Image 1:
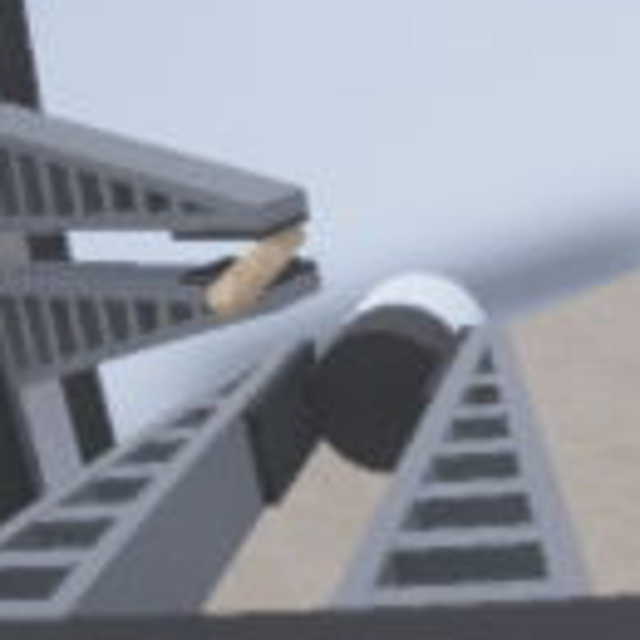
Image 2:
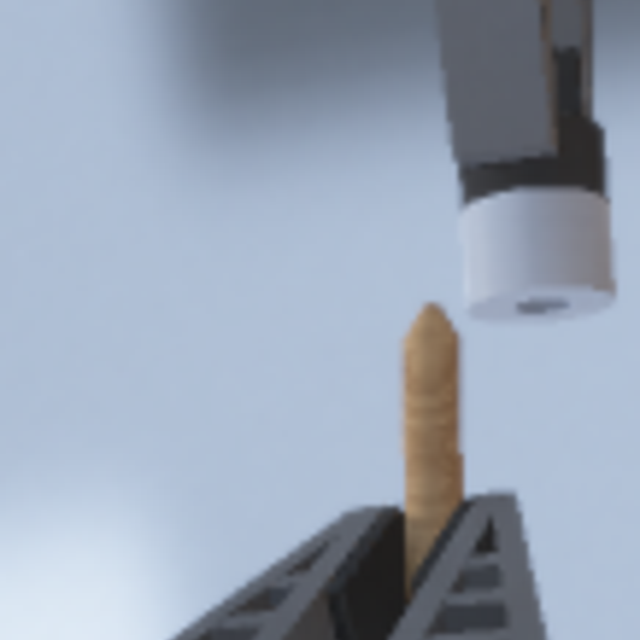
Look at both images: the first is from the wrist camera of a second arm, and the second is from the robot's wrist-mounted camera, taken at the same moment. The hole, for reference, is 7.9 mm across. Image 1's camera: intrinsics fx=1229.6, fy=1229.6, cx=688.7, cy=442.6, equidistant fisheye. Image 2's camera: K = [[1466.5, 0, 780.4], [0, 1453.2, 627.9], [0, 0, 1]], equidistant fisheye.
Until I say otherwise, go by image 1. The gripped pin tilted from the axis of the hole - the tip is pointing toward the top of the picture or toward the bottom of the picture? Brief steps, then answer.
Tip at (218,309)
30 mm back along its center line: (277,246)
If it were straight, that would be at (279,255)
The difference has a component of 9.5 px toward the top of the picture
At about 5.56 px/mm, that's 9.5 / 5.56 = 1.7 mm
Its tail end leans asin(1.7 / 30) = 3° that way, so its tip points toward the bottom of the picture
=> down

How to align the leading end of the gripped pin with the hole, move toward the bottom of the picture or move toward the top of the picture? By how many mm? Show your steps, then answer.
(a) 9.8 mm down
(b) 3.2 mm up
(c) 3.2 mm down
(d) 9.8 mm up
Tip at (218,309), hole at (421,339)
Gap along the axis ≈ 6.3 mm
Pushed straight in, it lands at (203,322)
Its miss has a component of 20.9 px toward the top of the picture
Scale that way ≈ 6.58 px/mm
Offset = 20.9 / 6.58 = 3.2 mm
=> c

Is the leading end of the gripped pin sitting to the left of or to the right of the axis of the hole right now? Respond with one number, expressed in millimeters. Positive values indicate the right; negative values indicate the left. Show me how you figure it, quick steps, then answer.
Tip at (218,309), hole at (421,339)
Gap along the axis ≈ 6.3 mm
Pushed straight in, it lands at (203,322)
Its miss has a component of 215.7 px to the left
Scale that way ≈ 6.49 px/mm
Offset = 215.7 / 6.49 = 33.2 mm
=> -33.2
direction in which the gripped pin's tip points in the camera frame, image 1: [0.00, 0.46, -0.89]
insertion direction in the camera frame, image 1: [0.00, 0.41, -0.91]
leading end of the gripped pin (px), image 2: (432,305)
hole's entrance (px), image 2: (541,306)
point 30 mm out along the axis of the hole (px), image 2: (558,532)
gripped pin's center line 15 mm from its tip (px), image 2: (432,440)
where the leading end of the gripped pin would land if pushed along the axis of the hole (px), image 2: (429,250)
